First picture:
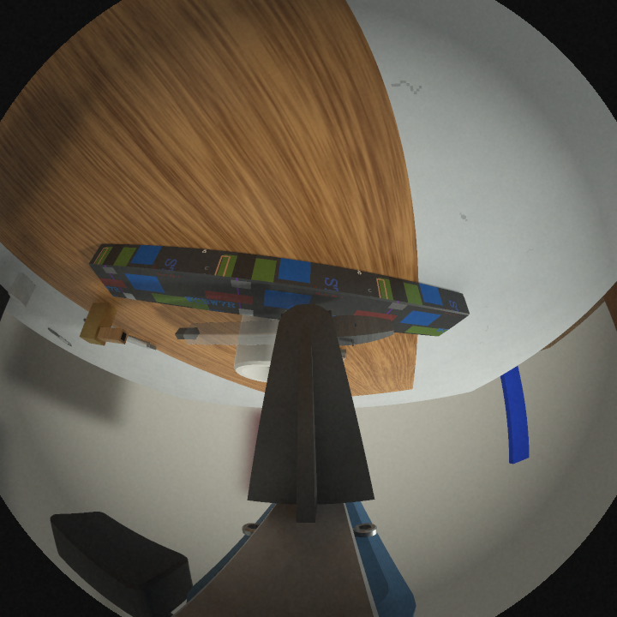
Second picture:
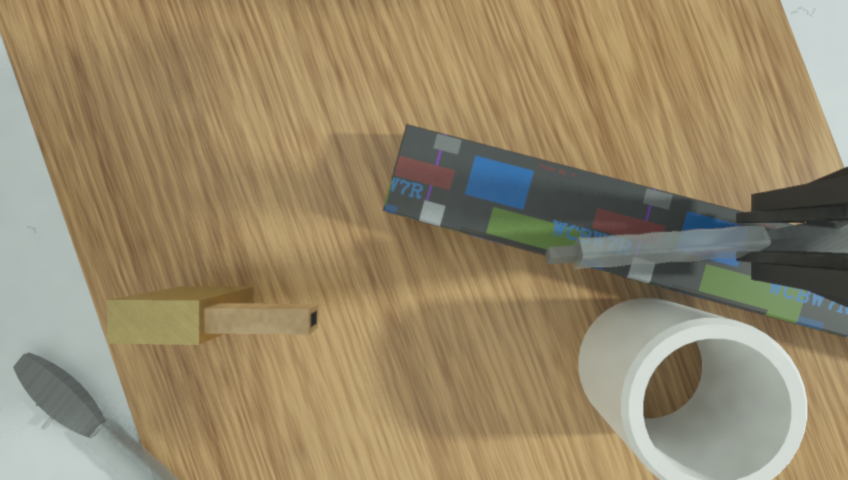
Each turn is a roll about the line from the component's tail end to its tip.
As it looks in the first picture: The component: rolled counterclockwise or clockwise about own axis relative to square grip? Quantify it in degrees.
clockwise, 25°
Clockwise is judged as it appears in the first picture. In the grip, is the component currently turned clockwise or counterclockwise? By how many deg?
clockwise, 25°
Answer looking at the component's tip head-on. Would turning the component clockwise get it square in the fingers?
yes
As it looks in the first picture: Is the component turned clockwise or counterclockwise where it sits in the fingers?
clockwise
